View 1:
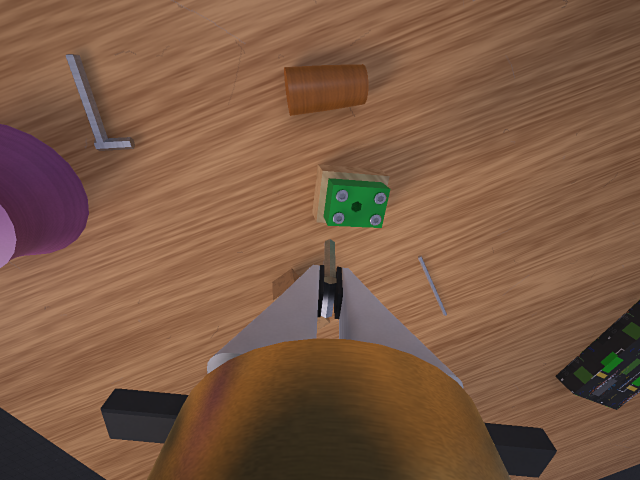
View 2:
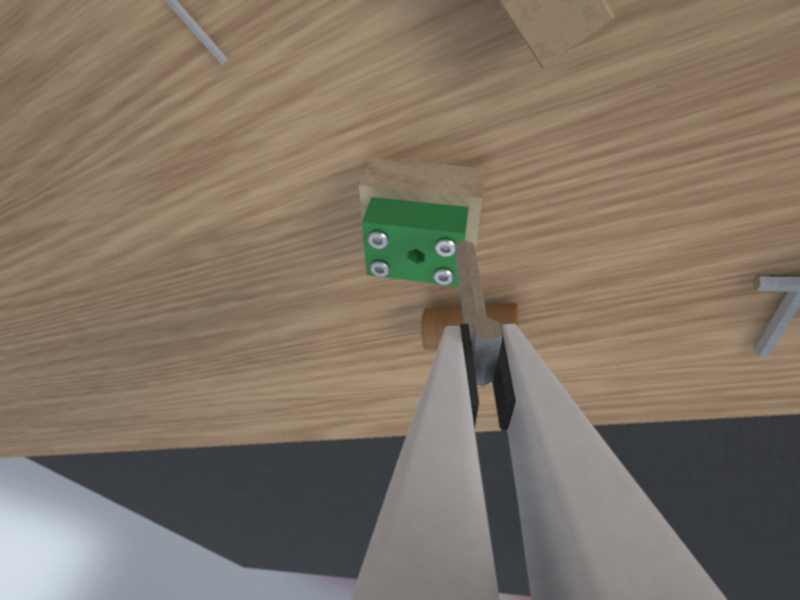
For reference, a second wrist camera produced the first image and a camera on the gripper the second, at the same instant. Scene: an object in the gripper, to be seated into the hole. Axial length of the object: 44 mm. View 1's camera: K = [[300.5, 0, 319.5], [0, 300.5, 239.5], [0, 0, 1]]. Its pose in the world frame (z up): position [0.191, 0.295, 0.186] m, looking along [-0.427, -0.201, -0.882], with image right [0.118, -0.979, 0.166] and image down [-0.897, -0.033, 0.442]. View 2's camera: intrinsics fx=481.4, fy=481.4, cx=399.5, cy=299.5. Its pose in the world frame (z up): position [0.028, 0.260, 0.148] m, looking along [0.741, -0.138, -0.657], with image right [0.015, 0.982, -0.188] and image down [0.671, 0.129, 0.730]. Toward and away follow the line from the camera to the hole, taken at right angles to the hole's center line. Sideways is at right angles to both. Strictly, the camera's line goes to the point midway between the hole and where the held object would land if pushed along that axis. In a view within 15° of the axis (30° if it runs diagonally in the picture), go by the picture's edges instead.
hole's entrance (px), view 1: [356, 207]
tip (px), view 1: [329, 243]
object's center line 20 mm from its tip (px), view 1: [329, 261]
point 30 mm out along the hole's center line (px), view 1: [373, 228]
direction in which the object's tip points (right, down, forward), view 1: [0.03, -0.42, 0.91]
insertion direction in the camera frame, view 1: [-0.17, -0.44, 0.88]
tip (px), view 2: [464, 247]
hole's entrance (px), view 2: [415, 256]
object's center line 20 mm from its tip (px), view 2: [472, 299]
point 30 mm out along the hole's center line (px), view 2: [398, 325]
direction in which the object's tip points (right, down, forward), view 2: [-0.01, -0.74, 0.67]
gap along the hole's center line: 12 mm
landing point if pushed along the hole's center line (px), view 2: [468, 220]
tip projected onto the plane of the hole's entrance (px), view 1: [325, 234]

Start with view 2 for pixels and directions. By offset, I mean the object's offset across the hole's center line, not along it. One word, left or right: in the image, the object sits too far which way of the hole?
right

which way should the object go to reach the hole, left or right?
left

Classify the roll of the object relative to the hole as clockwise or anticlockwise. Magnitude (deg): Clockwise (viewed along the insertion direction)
1° anticlockwise

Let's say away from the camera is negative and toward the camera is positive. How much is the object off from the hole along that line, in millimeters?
+19 mm

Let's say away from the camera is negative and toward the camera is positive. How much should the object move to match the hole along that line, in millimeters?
-19 mm
